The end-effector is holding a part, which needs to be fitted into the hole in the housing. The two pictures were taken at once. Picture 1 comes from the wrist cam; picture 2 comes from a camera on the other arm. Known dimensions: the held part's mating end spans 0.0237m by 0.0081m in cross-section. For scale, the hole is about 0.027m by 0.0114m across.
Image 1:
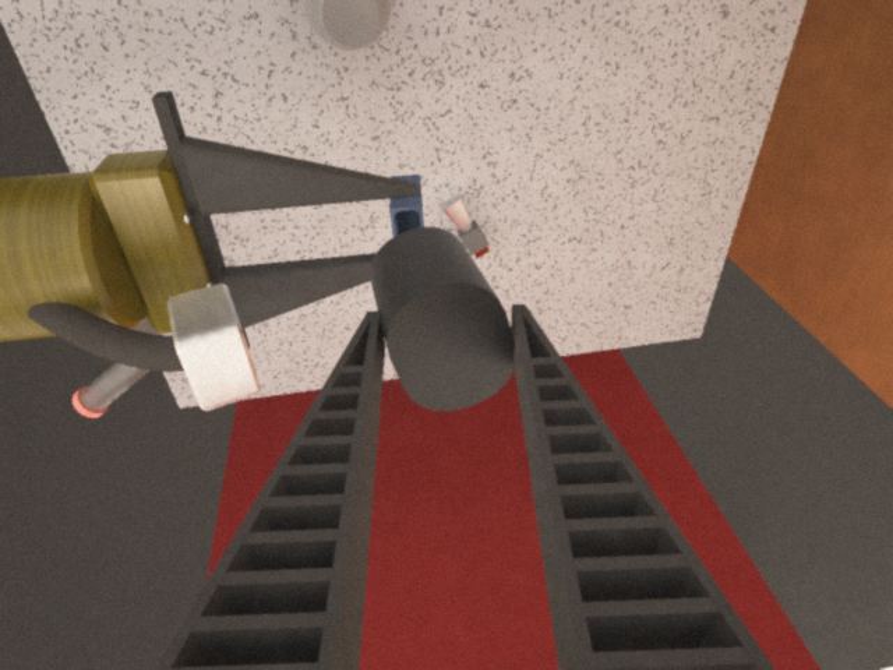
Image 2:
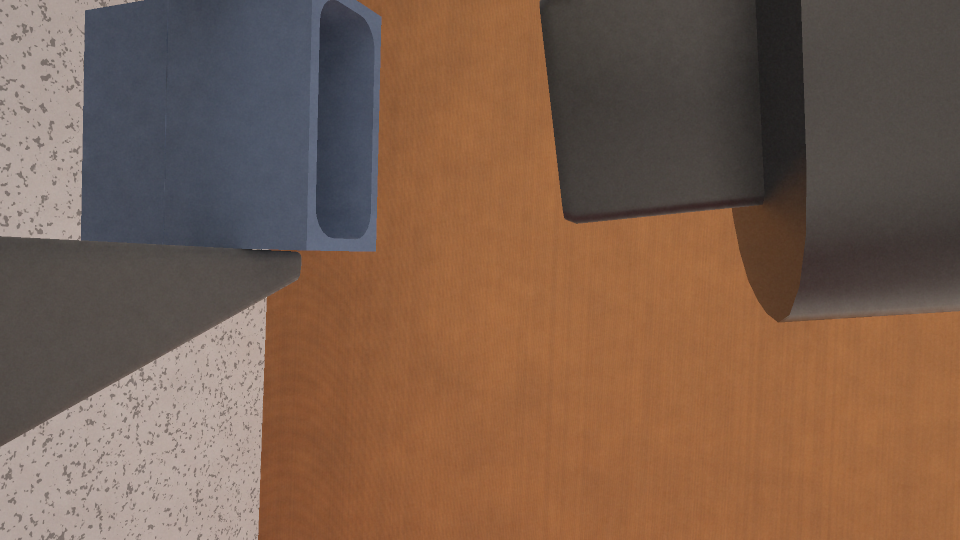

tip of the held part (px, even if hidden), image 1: (416, 264)
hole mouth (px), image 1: (408, 238)
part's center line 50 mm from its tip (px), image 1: (441, 323)
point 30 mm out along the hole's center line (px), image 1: (409, 273)
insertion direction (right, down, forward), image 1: [-0.06, -0.62, 0.78]
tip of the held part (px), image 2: (554, 113)
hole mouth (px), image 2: (347, 123)
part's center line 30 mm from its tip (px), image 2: (863, 69)
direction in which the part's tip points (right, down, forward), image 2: [-0.97, 0.09, 0.23]
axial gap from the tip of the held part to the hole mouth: 24.3 mm
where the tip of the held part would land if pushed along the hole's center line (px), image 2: (361, 124)
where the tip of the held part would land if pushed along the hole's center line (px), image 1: (415, 236)
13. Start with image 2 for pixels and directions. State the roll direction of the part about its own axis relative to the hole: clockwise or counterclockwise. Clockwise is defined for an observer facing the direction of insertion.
counterclockwise
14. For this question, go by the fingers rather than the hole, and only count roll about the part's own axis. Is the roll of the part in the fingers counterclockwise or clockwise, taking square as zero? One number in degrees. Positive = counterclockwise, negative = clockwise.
15
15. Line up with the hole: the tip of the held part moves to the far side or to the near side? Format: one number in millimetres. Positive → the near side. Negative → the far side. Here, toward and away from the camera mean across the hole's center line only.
3.1
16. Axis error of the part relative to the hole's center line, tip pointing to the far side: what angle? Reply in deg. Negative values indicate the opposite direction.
-10
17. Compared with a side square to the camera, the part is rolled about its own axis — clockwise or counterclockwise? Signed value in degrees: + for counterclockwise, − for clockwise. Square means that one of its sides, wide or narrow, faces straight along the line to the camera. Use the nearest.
1
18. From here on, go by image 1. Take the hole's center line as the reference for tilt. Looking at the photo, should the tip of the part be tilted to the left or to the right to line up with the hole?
To the right.
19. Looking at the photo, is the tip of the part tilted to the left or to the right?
To the left.
